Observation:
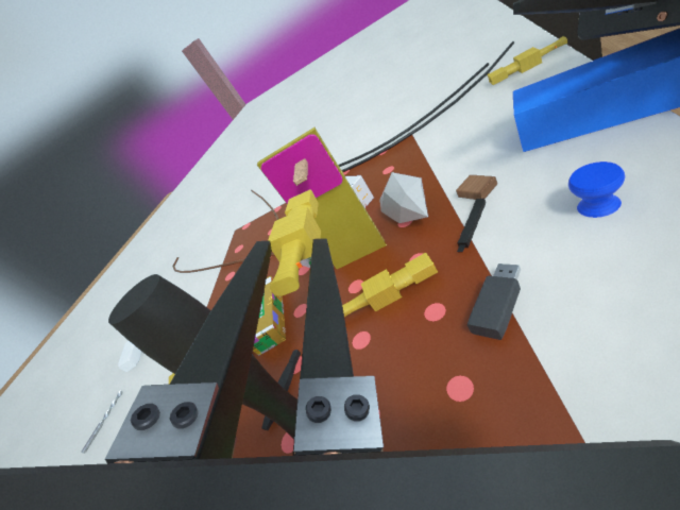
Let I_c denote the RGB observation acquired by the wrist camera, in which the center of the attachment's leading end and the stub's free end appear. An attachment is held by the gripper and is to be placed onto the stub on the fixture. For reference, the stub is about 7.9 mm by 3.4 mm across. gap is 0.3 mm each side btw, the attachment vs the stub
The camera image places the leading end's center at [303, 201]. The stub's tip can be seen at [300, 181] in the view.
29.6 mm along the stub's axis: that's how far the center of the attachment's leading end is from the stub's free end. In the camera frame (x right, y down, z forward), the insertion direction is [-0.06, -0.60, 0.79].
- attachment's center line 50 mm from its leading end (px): [293, 248]
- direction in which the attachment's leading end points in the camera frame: [0.00, -0.53, 0.85]
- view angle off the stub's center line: 25°
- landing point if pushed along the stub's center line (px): [304, 178]

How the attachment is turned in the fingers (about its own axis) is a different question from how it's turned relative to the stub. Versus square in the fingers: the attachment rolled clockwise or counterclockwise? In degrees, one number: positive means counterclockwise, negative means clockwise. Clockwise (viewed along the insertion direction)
23

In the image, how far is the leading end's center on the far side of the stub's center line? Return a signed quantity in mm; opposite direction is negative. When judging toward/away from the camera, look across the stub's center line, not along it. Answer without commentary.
-2.0

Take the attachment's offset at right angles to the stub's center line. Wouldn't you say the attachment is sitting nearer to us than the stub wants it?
Yes

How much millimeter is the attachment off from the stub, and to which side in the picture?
2.8 mm to the right

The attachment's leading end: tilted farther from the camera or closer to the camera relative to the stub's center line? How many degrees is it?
farther, 5°

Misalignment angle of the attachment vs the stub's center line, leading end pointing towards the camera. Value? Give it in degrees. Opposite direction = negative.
-5

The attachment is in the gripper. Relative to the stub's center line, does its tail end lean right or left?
left

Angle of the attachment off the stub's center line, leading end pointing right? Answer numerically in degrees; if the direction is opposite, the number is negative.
4

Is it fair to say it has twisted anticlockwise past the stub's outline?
No
